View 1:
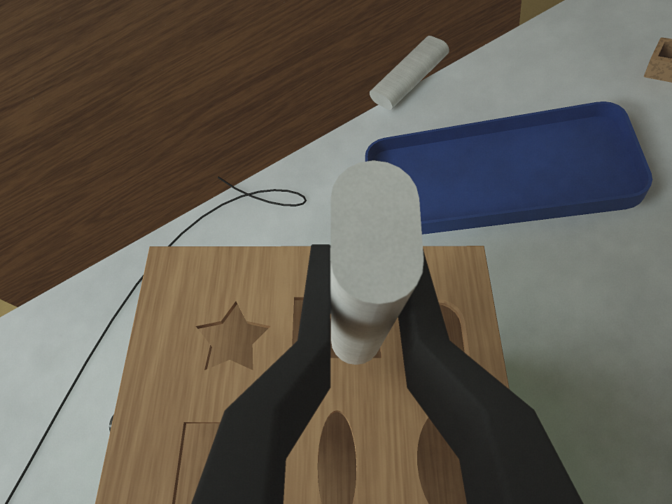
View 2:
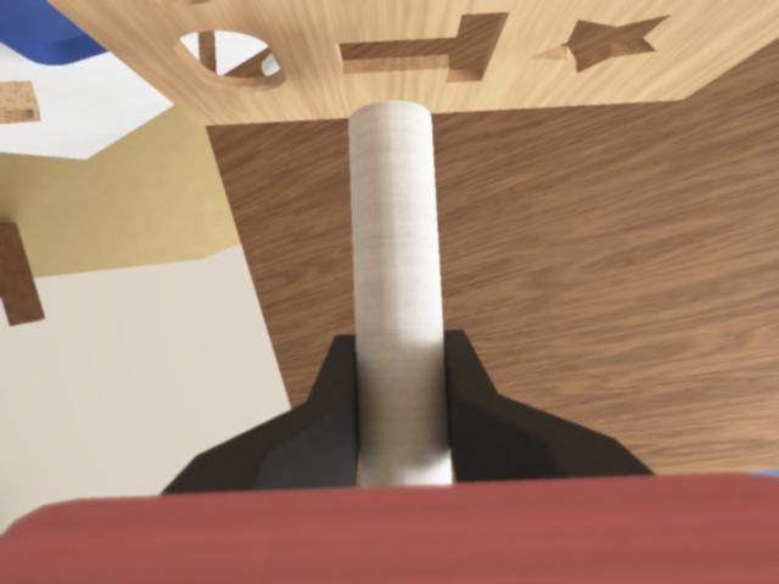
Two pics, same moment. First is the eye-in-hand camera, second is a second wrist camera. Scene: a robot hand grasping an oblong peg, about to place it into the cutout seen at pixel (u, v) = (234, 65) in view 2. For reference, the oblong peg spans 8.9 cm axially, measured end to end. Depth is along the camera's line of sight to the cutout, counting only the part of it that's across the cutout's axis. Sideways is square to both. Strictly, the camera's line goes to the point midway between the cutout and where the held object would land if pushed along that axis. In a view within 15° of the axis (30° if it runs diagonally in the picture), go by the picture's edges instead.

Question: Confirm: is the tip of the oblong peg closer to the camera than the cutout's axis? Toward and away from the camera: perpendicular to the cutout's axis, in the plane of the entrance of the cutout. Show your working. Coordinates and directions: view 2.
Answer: View 2: tip at x=390, y=133, cutout at x=234, y=65
View 1: tip at x=355, y=322, cutout at x=441, y=337
Let g be the gap along the axis, d the offset away from view 2's camera, and s the offset to the right in view 2
s ≈ 35.0 mm
In view 2 it looks 12.5 mm out along the axis: 0.93 g + 0.38 d - 0.05 s = 12.5
In view 1 it looks -11.8 mm out along the axis: 0.38 g + 0.83 d - 0.41 s = -11.8
Solving: g = 17.3 mm, d = -4.9 mm
Final answer: yes
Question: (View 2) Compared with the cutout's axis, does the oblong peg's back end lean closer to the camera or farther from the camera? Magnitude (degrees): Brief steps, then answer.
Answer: If it were straight, the oblong peg would be seen about 74° from end-on
It's seen about 66° from end-on
Its back end leans 74 - 66 = 8° closer to the camera, so its tip points farther from the camera
Final answer: closer, 8°
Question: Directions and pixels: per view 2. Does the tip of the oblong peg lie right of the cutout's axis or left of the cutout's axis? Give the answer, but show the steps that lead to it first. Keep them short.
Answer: Tip at x=390, y=133, cutout at x=234, y=65
Gap along the axis ≈ 17.5 mm
Pushed straight in, it lands at x=386, y=57
Its miss has a component of 152.8 px right
Scale that way ≈ 4.37 px/mm
Offset = 152.8 / 4.37 = 35.0 mm
Final answer: right
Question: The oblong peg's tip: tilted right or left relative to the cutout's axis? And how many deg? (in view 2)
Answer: right, 1°
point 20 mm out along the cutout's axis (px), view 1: x=451, y=319
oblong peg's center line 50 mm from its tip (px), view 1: x=363, y=284
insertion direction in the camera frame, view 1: [0.00, 0.49, 0.87]
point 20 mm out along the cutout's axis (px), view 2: x=238, y=152
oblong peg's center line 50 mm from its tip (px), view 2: x=400, y=350
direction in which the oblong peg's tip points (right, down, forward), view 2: [-0.04, -0.99, 0.14]
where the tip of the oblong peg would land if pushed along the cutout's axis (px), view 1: x=353, y=337
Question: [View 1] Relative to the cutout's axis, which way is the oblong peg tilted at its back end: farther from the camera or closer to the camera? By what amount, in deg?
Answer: closer, 8°
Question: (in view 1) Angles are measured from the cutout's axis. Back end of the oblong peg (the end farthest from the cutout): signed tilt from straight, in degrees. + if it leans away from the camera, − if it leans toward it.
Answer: -8°
